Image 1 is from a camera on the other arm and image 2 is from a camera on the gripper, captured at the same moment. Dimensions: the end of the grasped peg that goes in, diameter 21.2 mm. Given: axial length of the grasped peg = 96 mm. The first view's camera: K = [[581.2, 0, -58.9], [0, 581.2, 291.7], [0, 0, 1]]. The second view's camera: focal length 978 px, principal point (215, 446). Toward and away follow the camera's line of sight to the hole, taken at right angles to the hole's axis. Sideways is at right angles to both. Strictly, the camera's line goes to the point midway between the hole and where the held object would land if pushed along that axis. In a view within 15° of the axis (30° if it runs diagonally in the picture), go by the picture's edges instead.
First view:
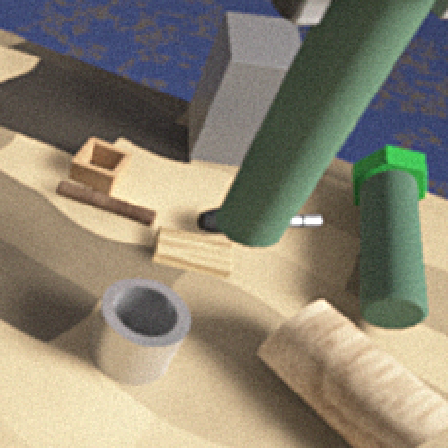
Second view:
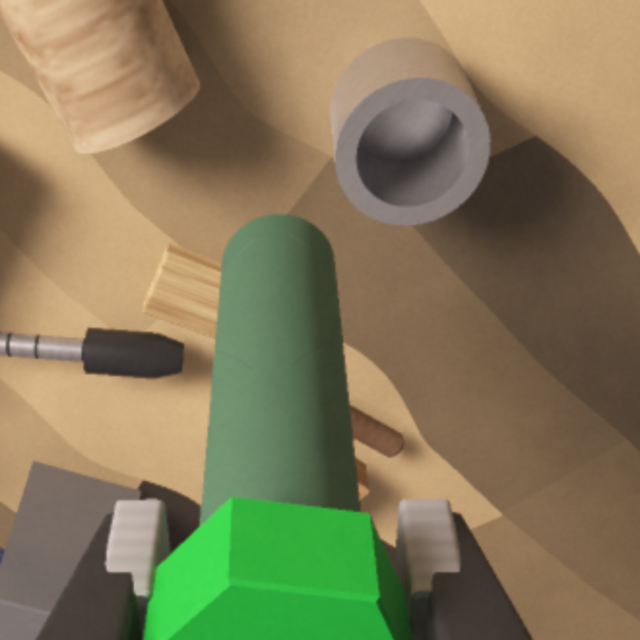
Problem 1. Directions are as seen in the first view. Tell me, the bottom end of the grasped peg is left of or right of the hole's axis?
right

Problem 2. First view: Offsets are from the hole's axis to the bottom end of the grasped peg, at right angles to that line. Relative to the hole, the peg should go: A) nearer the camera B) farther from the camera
A

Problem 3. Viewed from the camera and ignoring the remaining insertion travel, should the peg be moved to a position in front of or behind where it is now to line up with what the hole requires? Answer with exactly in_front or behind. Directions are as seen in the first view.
in_front

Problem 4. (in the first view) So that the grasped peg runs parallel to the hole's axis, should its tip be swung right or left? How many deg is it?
0 deg
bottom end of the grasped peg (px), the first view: (246, 228)
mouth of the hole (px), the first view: (145, 310)
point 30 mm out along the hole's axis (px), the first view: (171, 254)
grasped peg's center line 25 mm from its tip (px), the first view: (280, 168)
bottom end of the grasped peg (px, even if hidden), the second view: (278, 262)
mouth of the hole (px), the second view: (411, 155)
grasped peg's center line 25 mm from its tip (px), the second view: (278, 333)
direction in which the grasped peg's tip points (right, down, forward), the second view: [0.05, -0.62, 0.78]
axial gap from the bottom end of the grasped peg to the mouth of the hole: 32.3 mm
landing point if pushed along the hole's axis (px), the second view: (278, 190)
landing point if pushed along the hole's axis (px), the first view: (210, 290)

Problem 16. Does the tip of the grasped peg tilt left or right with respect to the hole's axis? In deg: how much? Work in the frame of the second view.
1 deg left
